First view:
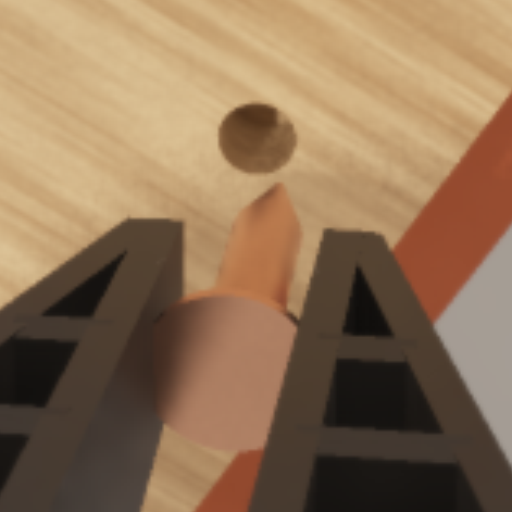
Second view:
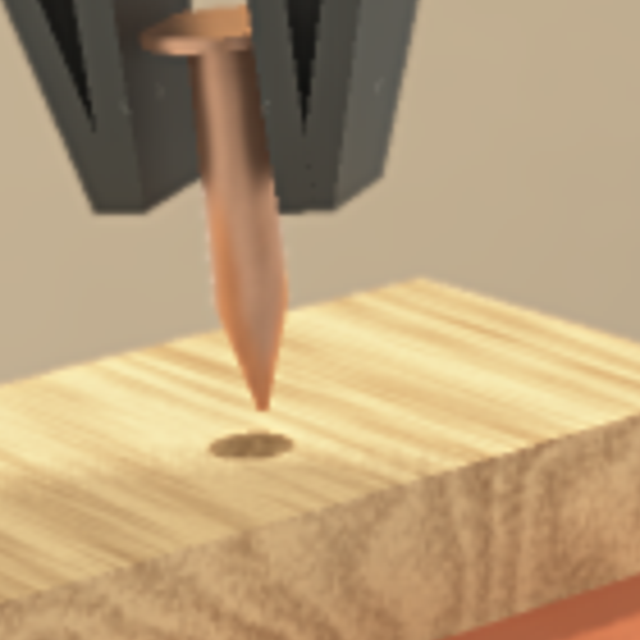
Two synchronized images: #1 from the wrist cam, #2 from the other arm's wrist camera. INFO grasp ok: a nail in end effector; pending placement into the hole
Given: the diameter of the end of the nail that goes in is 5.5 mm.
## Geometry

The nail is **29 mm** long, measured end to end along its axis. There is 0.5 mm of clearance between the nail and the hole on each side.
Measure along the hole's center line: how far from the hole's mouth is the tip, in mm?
3.7 mm
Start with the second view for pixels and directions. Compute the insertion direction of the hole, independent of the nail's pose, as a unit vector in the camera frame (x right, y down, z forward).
[0.05, 0.98, 0.20]
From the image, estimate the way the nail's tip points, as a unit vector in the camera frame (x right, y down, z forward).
[0.09, 0.98, 0.18]
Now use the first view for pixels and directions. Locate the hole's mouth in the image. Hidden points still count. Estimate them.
[257, 139]
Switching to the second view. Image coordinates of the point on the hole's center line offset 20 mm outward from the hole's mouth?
[236, 182]
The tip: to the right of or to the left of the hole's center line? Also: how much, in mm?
1.0 mm right
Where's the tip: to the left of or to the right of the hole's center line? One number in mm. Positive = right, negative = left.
1.0
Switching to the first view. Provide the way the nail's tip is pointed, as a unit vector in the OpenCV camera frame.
[0.09, -0.39, 0.92]
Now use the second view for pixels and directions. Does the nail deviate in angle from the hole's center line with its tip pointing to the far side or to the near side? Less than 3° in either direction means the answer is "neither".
neither
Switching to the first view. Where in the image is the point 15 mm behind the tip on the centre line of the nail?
[255, 276]
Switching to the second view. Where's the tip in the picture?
[262, 410]
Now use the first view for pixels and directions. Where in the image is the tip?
[279, 186]
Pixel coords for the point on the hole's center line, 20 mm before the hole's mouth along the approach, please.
[235, 254]
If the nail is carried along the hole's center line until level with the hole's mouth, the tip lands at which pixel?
[282, 167]
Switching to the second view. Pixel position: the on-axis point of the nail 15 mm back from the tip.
[242, 210]
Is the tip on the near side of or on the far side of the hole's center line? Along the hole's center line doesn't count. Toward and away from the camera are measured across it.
near side
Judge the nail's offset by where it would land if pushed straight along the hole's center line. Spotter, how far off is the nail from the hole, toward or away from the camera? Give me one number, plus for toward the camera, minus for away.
+3.1 mm
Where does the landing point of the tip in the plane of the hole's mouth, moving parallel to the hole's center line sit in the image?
[265, 458]
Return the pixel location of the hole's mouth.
[251, 446]
